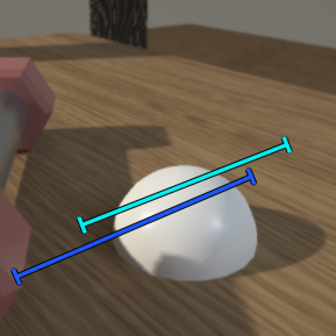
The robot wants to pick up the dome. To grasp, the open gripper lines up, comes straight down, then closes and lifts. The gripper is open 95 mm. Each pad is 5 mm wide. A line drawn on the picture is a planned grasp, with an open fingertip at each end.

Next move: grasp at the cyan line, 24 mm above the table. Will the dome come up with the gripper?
No.
